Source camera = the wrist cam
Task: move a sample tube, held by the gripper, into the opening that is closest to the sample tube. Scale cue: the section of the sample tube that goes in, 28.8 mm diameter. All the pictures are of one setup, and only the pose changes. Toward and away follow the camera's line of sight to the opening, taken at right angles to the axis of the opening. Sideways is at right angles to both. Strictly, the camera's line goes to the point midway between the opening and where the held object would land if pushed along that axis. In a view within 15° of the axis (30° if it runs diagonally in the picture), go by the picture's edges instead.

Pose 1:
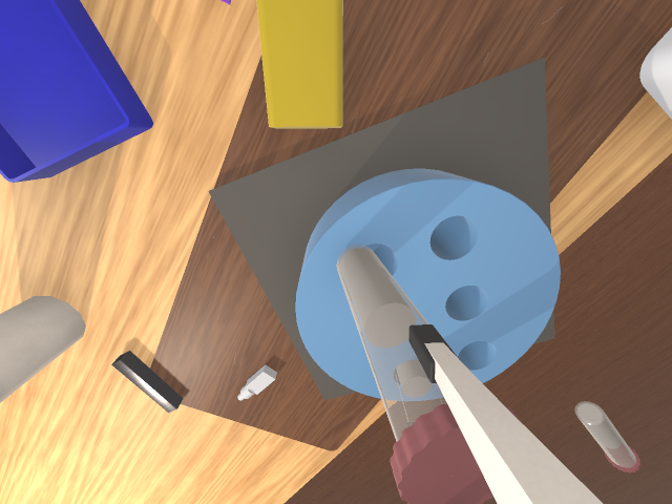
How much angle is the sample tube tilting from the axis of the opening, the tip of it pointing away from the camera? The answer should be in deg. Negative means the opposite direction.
0

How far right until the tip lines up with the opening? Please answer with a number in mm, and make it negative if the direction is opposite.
12

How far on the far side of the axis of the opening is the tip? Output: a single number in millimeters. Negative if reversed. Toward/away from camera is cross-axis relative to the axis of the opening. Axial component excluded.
-6
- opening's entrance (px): (374, 264)
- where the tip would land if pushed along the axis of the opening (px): (356, 262)
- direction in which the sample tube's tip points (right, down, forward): [-0.14, -0.36, 0.92]
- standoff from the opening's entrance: 2 mm

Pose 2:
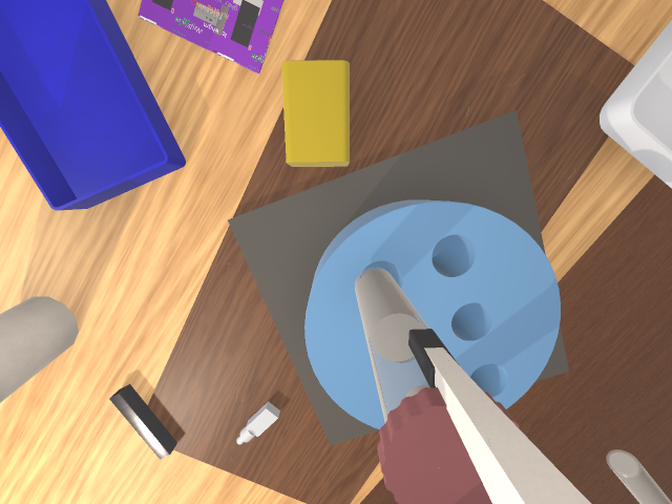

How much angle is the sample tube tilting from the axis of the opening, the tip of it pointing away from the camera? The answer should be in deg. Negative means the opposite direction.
0

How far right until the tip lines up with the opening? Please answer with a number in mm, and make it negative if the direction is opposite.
6
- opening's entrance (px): (381, 281)
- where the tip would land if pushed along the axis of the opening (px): (372, 282)
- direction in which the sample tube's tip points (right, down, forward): [-0.01, -0.21, 0.98]
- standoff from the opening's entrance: 8 mm

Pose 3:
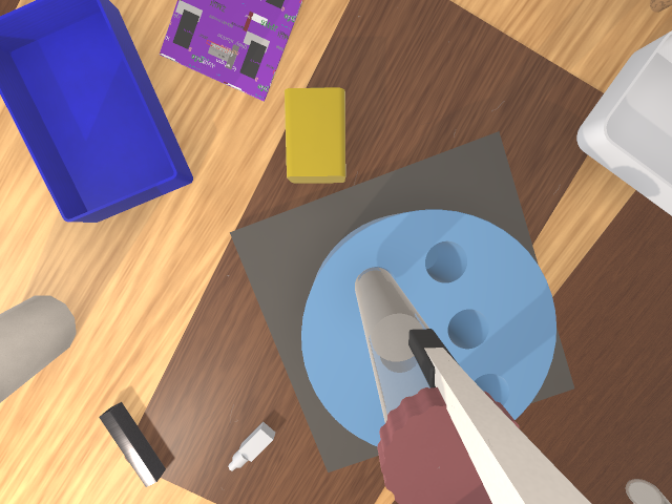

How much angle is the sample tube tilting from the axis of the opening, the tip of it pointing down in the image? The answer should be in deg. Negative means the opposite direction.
-6

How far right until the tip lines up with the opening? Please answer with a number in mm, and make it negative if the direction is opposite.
4

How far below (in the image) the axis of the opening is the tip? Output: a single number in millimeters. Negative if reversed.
-4
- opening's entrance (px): (376, 287)
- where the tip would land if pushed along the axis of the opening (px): (371, 282)
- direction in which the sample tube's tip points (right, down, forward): [-0.01, -0.21, 0.98]

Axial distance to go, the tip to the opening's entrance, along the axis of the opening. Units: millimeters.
Can't tell exactly at this size: about 5 to 27 mm. A closer look would settle it.

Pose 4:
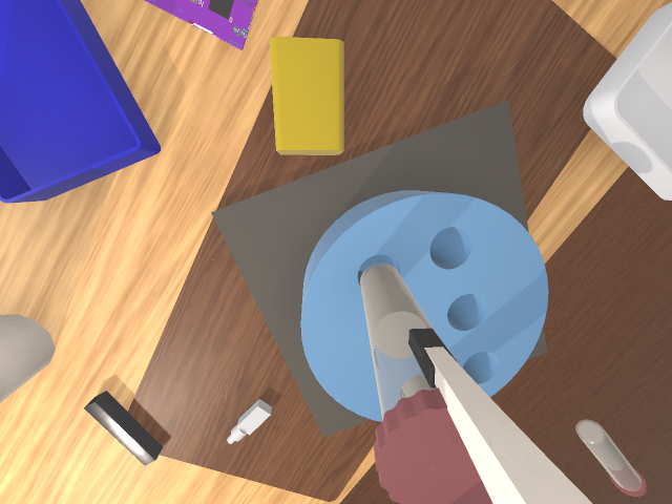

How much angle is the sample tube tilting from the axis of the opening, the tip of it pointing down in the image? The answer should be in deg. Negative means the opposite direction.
1

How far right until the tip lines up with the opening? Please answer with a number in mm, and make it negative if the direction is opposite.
1

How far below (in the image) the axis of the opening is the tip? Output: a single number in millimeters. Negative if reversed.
2
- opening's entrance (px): (379, 275)
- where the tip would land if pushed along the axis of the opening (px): (378, 278)
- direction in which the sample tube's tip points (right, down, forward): [0.03, -0.24, 0.97]
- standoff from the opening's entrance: 5 mm

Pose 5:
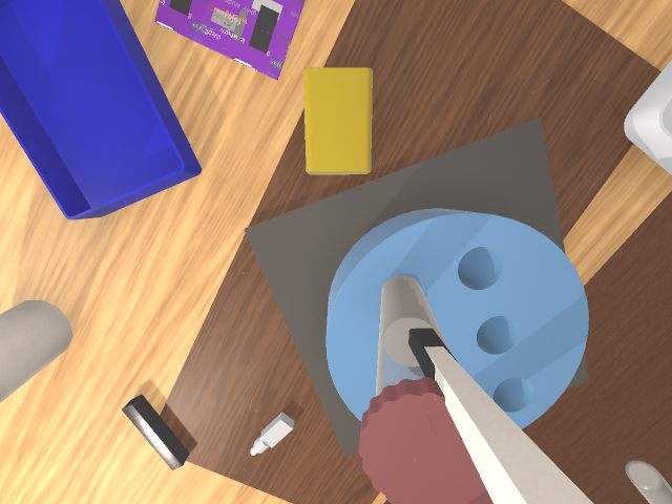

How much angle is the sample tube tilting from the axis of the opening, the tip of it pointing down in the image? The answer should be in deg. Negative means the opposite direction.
3

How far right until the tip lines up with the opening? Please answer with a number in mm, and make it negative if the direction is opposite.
4

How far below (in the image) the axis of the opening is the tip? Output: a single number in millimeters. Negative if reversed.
-2
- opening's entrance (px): (405, 294)
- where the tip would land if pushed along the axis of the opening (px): (400, 292)
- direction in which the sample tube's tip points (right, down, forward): [0.19, -0.16, 0.97]
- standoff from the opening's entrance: 3 mm

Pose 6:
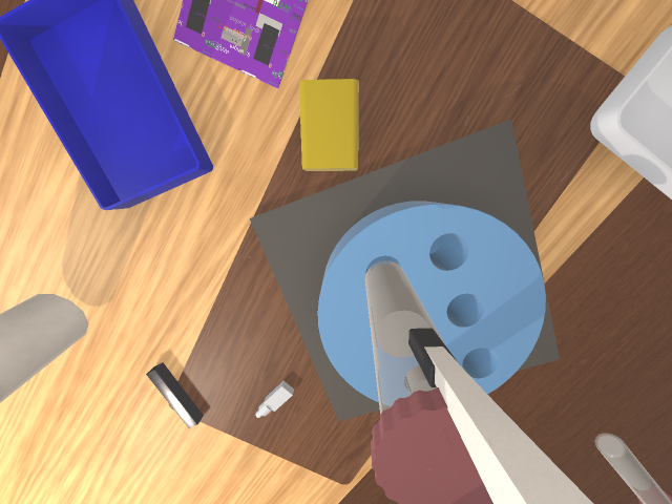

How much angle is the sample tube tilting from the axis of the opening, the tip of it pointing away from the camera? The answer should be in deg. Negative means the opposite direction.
0

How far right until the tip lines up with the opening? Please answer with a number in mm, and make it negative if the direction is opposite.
2

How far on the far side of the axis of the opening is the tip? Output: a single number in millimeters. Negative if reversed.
-10
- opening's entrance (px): (384, 274)
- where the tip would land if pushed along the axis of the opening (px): (378, 264)
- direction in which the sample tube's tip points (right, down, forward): [0.07, -0.26, 0.96]

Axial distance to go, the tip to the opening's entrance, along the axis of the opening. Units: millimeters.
Can't tell exactly at this size: about 30 to 54 mm. A closer look would settle it.
